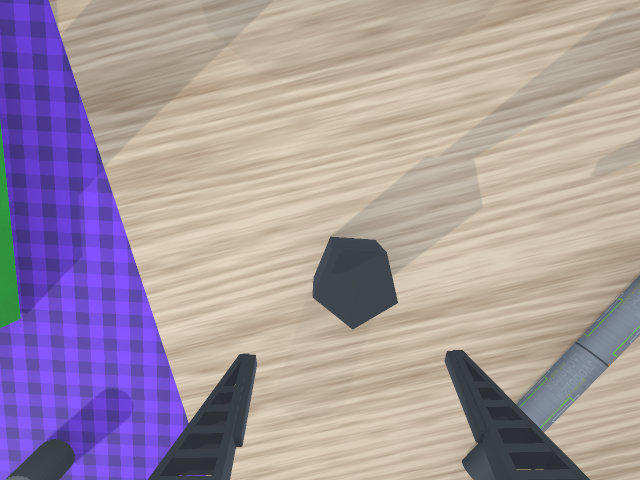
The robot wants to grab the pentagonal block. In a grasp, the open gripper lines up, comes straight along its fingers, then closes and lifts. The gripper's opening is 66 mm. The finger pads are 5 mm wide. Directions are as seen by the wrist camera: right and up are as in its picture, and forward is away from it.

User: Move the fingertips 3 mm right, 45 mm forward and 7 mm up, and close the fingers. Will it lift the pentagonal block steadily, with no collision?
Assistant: No

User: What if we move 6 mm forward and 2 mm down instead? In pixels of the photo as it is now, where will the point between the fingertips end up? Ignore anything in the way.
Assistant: (348, 356)

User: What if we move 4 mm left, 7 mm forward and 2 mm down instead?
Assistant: (337, 356)

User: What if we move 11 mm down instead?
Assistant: (350, 389)

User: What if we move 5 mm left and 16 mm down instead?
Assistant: (337, 403)

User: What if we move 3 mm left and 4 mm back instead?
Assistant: (342, 361)

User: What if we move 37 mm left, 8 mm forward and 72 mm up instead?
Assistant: (248, 157)

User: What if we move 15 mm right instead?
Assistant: (394, 357)
